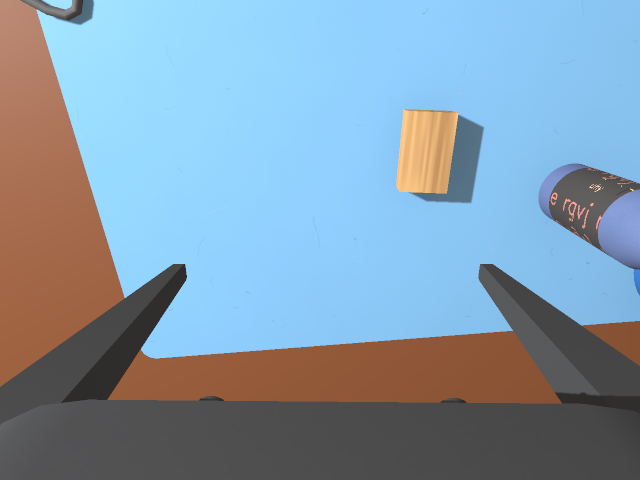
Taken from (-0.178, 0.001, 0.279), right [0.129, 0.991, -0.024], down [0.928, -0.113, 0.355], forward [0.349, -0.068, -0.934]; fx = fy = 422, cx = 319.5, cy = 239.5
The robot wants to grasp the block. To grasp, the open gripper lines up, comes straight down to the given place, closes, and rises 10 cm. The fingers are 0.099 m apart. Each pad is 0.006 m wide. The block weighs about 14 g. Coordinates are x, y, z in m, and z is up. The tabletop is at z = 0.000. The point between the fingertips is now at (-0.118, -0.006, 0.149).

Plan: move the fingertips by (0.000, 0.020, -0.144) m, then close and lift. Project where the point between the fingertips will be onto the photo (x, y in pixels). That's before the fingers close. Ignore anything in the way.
(362, 173)

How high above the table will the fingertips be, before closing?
0.006 m

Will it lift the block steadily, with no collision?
No.
